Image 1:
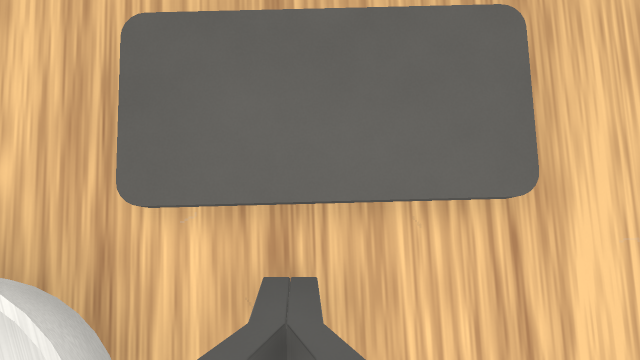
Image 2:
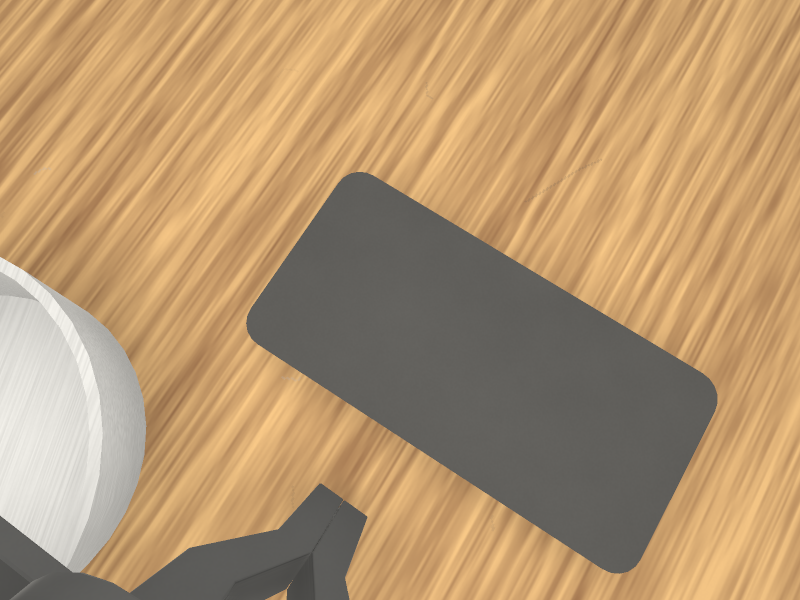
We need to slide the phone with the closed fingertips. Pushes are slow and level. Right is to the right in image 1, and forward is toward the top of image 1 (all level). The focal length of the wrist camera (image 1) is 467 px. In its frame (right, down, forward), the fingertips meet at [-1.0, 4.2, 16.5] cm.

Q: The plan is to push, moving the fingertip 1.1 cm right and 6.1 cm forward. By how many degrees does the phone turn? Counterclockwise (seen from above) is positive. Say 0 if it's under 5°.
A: 0

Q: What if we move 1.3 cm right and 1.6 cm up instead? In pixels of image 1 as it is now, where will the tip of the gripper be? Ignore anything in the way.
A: [328, 304]

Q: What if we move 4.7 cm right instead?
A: [424, 298]
